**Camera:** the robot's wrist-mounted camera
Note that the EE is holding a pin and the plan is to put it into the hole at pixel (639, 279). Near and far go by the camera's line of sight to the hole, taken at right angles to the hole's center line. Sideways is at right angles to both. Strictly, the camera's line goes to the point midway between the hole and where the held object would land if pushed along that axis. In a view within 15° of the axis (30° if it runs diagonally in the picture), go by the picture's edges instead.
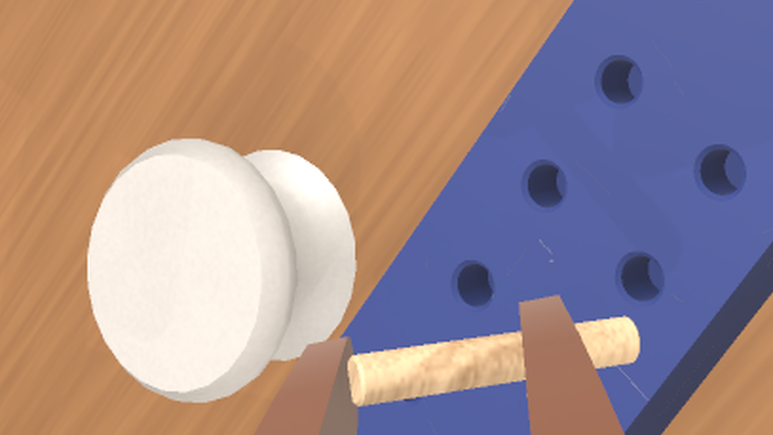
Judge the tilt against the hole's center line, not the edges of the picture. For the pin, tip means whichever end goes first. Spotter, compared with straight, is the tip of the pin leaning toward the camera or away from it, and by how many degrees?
Toward the camera, 32°
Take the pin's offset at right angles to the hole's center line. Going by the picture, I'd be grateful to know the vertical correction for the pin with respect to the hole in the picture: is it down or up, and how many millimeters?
Up, 6 mm
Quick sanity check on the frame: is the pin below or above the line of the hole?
Below
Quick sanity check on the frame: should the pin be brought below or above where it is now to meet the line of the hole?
Above
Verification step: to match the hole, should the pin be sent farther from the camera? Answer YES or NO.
YES
